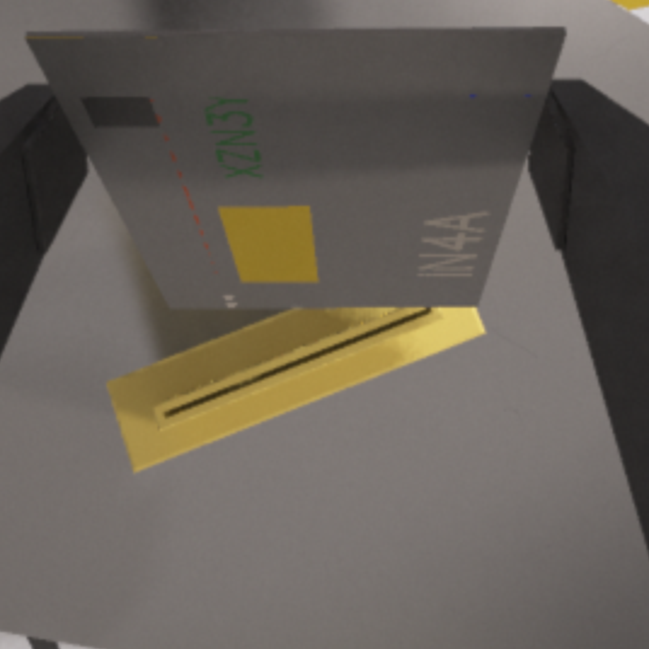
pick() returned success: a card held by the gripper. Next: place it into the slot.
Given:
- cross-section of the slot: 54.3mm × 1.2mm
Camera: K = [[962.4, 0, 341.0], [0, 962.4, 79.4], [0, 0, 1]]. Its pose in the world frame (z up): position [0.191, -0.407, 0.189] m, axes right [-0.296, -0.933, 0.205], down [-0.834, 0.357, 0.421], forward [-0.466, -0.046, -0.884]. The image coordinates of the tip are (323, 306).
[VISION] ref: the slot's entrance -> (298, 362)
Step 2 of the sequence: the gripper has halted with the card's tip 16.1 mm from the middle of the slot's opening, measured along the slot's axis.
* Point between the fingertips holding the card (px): (306, 124)
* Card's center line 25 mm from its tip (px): (318, 254)
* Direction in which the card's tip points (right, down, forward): [0.02, 0.52, 0.85]
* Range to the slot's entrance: 19.1 cm
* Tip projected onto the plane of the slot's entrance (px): (328, 306)
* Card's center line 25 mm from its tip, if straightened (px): (314, 306)
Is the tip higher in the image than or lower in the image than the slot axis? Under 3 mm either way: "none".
Higher
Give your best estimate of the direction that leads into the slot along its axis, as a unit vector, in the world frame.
[-0.66, 0.00, -0.76]
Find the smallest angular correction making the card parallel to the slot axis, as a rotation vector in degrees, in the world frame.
[-6, -16, 5]
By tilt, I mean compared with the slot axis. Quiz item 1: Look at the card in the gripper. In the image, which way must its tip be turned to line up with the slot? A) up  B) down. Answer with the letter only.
A
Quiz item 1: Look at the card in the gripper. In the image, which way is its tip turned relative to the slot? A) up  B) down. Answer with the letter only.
B
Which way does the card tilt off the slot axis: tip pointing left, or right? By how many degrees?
1° left
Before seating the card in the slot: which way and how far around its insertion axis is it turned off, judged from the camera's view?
clockwise 21°
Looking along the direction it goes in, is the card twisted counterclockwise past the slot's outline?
No.
